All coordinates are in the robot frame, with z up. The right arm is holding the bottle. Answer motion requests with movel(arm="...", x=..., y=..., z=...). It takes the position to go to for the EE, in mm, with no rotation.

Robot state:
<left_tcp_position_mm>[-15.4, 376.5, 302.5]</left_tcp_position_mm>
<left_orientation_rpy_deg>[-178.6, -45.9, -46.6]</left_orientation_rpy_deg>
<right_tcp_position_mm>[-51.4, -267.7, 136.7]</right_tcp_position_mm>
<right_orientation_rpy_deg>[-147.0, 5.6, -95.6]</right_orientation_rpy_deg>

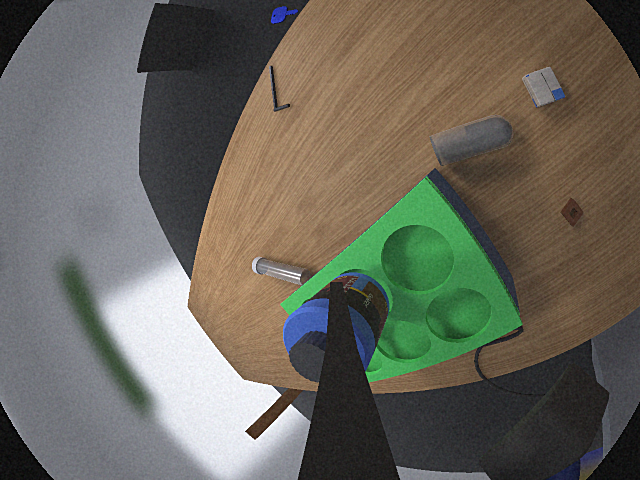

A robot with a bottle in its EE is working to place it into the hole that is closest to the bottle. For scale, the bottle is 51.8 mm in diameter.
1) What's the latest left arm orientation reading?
[-178.6, -45.9, -46.6]

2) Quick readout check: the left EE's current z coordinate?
302.5

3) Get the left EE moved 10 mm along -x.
movel(arm="left", x=-25.4, y=376.5, z=302.5)
